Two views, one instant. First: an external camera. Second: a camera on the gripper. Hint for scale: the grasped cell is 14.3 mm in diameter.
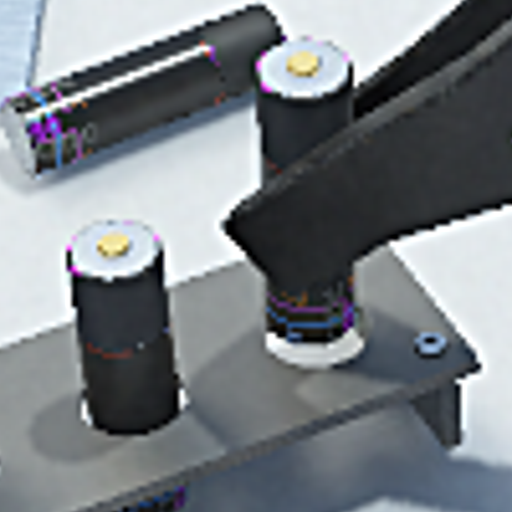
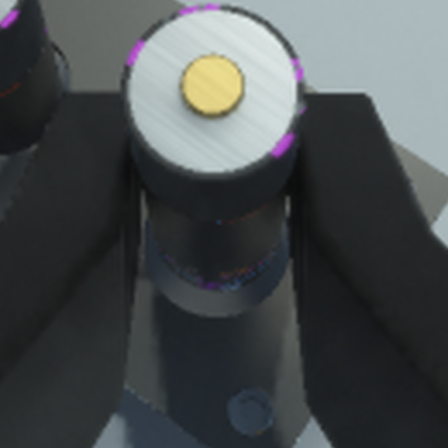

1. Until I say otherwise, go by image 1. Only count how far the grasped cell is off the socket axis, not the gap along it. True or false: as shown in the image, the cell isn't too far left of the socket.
False

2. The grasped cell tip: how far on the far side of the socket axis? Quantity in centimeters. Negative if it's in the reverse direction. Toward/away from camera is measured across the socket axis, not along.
0.06

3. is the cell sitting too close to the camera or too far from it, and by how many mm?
too far from the camera, 0.6 mm

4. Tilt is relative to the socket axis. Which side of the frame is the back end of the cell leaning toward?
Right

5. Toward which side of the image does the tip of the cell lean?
Left

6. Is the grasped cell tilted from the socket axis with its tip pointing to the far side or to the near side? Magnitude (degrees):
far side, 2 degrees

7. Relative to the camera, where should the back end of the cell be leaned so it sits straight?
Away from the camera

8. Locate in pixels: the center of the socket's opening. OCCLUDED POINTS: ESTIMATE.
x=317, y=330

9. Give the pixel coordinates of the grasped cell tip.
x=310, y=316

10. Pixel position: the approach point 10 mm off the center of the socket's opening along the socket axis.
x=313, y=281

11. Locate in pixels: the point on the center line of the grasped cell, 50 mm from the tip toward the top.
x=303, y=68

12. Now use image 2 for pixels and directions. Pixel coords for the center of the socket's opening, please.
x=216, y=240

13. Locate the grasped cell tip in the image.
x=217, y=225

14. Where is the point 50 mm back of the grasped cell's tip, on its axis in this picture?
x=212, y=89

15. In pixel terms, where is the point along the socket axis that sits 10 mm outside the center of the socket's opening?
x=217, y=216

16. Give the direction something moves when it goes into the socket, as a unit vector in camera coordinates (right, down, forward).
[0.02, 0.48, 0.88]

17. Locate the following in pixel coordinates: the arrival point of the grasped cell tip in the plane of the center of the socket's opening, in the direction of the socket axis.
x=217, y=231

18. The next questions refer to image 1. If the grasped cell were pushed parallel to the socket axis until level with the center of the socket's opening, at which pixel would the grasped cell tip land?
x=311, y=327
